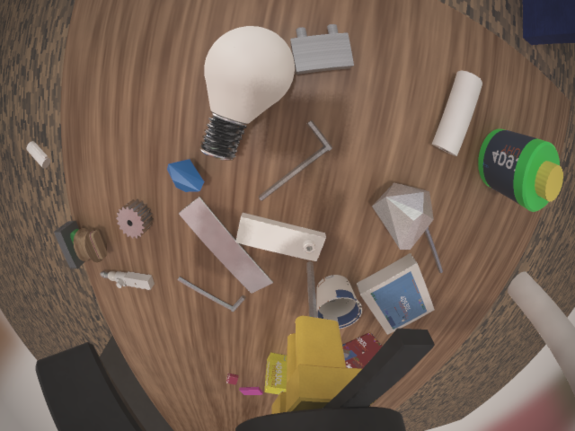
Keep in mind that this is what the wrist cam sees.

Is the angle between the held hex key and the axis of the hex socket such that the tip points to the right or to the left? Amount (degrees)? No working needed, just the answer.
1 degree right
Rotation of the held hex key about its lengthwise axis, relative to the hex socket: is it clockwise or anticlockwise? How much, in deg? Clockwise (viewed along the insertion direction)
Can't tell exactly from this view: probably between 33 degrees clockwise and 12 degrees anticlockwise. I'd look again from closer, or from another side.
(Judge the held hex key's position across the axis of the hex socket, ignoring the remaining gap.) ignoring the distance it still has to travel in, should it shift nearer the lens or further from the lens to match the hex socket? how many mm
further from the lens, 3.9 mm
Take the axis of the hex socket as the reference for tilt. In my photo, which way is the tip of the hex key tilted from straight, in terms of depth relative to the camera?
Toward the camera
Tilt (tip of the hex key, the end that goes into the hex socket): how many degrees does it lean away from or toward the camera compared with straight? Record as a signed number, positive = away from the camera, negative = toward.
-3°
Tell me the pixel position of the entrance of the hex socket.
(309, 248)
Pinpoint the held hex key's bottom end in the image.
(309, 263)
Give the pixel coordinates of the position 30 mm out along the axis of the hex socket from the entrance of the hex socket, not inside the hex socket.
(311, 271)
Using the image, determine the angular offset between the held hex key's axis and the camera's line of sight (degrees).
39
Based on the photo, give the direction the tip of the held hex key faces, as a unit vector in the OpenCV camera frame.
[0.03, -0.47, 0.88]
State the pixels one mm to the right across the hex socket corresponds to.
1.2
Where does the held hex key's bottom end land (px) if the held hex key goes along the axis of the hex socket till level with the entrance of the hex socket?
(307, 244)
